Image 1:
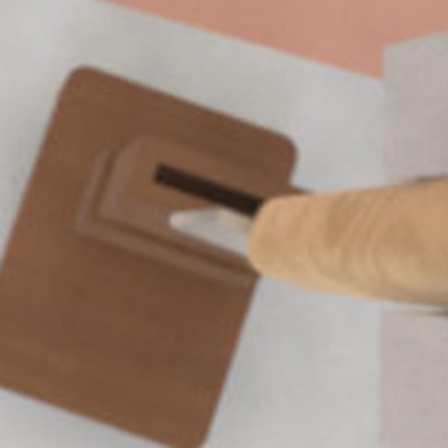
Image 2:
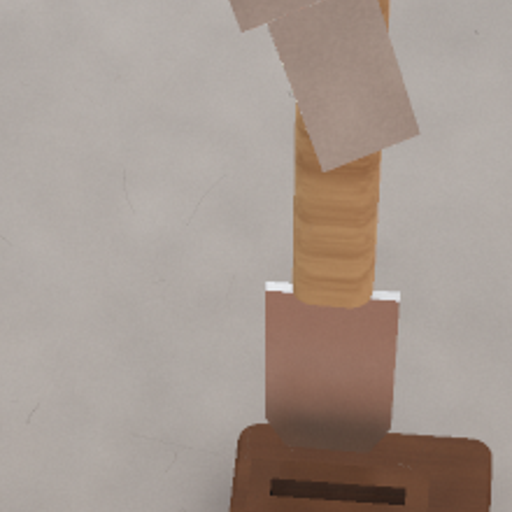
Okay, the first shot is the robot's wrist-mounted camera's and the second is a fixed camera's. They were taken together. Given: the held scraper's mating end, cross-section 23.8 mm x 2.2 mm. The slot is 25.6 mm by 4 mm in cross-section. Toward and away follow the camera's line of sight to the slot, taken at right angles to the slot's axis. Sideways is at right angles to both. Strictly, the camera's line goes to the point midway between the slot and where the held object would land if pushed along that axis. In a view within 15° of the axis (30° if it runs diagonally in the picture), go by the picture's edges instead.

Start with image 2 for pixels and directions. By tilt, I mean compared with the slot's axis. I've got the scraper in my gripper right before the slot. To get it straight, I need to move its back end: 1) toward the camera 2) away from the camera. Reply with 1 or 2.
1
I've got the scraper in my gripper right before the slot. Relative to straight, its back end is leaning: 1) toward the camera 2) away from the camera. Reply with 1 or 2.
2
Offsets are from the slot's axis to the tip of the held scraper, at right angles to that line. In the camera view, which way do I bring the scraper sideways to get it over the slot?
To the right
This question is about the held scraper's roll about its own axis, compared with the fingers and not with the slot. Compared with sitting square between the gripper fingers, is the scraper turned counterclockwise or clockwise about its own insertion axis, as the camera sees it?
Clockwise
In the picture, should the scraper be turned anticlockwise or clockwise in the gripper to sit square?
anticlockwise
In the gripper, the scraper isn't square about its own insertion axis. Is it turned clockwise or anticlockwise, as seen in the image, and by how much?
clockwise, 20°
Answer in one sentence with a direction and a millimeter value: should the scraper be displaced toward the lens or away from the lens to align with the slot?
It should be displaced 8.9 mm toward the lens.
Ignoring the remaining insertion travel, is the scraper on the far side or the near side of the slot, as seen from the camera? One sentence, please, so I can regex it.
It is on the far side.
